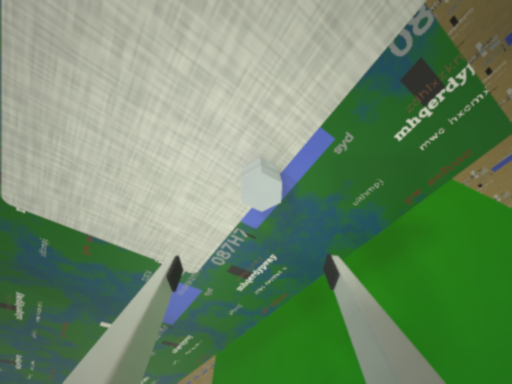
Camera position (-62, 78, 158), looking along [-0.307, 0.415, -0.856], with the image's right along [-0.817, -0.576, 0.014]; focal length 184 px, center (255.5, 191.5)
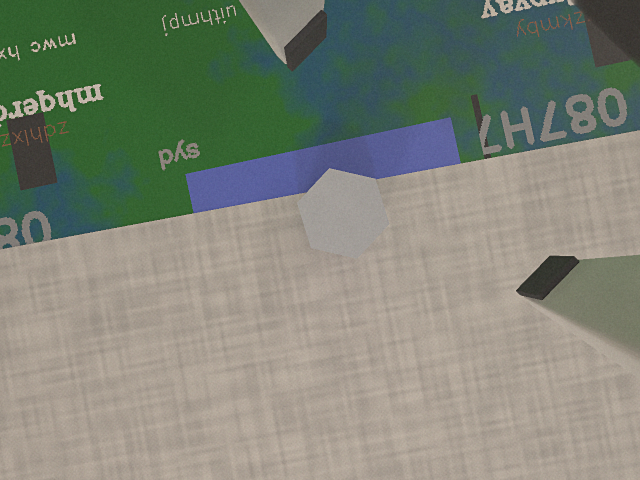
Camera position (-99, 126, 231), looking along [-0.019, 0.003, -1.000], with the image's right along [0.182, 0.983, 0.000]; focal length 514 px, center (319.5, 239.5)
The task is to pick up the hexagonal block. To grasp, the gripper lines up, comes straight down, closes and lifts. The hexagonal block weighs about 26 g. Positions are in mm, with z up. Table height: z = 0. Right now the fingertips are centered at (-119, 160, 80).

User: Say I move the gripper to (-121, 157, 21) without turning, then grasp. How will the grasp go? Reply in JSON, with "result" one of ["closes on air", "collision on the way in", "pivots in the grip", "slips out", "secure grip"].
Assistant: {"result": "slips out"}

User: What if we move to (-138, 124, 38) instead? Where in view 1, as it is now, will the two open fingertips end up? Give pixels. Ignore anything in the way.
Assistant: (241, 201) and (357, 201)

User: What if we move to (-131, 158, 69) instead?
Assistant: (204, 255) and (334, 254)

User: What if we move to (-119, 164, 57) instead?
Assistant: (189, 240) and (311, 239)

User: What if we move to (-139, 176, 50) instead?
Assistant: (208, 252) and (315, 251)
